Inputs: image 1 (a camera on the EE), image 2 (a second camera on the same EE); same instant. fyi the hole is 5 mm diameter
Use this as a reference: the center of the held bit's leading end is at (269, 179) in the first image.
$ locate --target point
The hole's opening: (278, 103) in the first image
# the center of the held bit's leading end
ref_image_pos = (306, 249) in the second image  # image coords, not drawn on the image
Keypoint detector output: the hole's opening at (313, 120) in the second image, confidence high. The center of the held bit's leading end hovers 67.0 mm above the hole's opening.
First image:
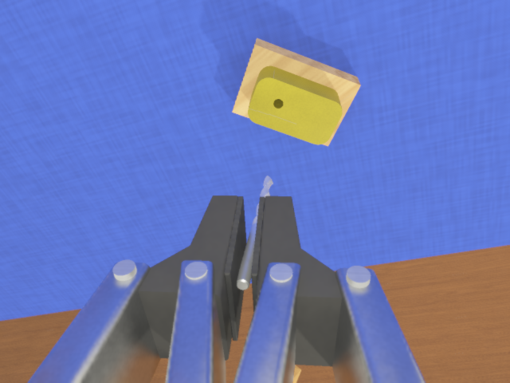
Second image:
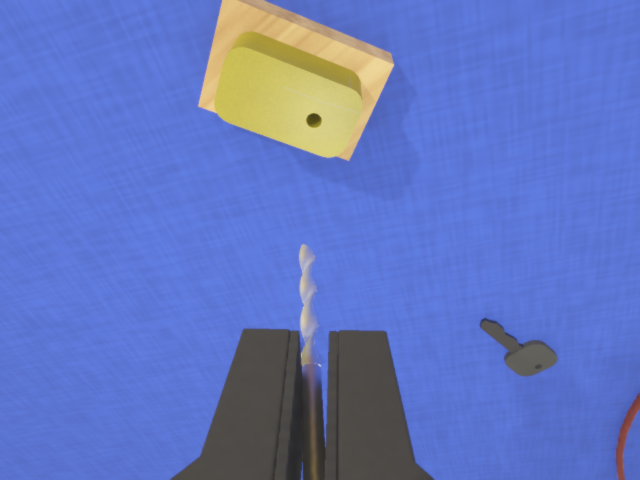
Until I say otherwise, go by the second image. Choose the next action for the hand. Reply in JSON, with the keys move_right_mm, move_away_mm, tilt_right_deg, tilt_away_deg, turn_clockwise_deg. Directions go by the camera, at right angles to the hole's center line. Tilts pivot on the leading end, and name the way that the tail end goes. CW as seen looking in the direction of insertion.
{"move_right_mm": -1.5, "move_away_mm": 0.5, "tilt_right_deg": -5, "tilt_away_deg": -4, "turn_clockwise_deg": 0}
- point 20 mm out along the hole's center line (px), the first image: (277, 121)
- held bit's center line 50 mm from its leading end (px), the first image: (244, 278)
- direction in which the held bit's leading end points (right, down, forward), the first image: [0.16, -0.52, 0.84]
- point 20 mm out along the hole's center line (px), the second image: (310, 149)
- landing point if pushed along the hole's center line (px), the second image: (318, 119)
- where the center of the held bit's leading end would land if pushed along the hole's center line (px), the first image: (275, 104)

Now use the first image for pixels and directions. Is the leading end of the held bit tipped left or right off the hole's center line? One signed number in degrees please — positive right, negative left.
+5

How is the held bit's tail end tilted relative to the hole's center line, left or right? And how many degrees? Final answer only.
left, 5°
